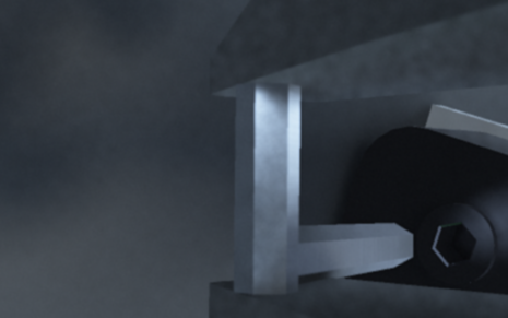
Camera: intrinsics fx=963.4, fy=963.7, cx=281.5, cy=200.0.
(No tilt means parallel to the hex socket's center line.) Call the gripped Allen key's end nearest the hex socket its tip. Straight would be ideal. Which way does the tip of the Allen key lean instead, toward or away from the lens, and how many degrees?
Away from the lens, 9°

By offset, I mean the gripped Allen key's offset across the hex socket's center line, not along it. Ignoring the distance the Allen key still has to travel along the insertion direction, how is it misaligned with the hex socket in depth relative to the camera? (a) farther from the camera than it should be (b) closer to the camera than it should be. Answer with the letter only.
a

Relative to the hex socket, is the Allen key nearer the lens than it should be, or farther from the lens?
Farther

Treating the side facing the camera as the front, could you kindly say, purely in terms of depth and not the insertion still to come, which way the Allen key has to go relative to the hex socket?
Toward the front

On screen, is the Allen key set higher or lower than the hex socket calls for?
higher

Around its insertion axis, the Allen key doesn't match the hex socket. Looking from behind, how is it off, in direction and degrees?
Counter-clockwise by 19°
